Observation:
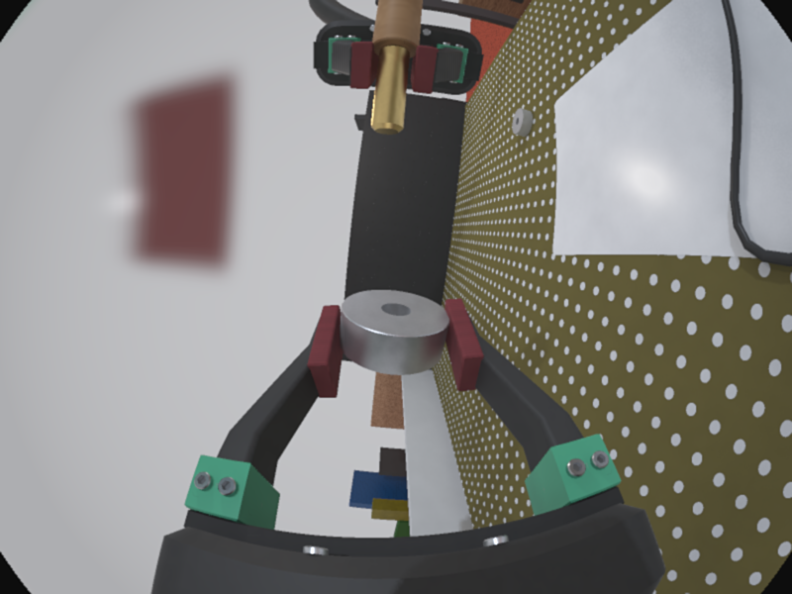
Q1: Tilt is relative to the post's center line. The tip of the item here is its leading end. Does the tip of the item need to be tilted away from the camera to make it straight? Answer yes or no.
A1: yes
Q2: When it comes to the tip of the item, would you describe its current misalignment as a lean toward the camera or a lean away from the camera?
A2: Toward
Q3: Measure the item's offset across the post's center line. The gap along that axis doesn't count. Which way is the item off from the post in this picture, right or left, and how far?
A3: Right, 9 mm
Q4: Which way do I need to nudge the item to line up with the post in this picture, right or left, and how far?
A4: Left, 9 mm
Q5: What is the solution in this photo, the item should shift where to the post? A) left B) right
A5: A
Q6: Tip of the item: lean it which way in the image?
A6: Left
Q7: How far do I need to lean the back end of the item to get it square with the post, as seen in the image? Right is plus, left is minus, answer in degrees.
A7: 3°
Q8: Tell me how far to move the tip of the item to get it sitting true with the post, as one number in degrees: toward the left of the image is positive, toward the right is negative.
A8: 3°
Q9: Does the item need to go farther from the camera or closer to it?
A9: Closer to the camera, by 7 mm.
